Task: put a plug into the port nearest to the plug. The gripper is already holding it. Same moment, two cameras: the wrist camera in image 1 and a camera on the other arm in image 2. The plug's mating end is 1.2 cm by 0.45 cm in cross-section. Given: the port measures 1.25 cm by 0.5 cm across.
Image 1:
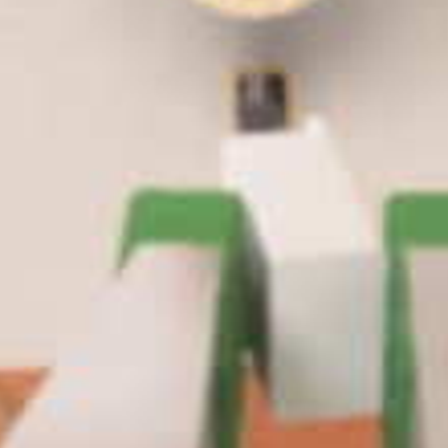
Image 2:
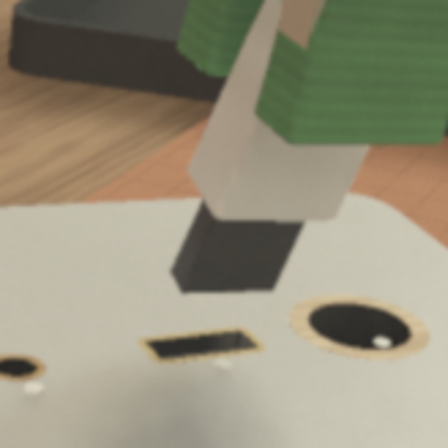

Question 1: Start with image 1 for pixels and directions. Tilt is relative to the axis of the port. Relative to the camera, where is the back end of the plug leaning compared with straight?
Toward the camera
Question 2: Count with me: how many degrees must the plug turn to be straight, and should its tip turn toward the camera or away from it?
4 degrees, toward the camera.
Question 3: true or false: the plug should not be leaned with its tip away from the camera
true
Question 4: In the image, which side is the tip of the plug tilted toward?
Left
